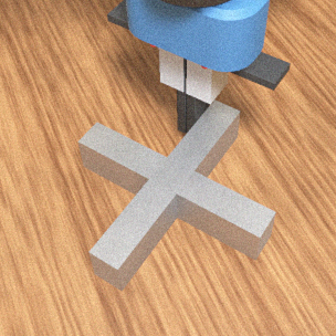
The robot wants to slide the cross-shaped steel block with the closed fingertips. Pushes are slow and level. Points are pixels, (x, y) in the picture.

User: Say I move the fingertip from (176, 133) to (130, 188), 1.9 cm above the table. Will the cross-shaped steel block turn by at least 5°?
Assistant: Yes.
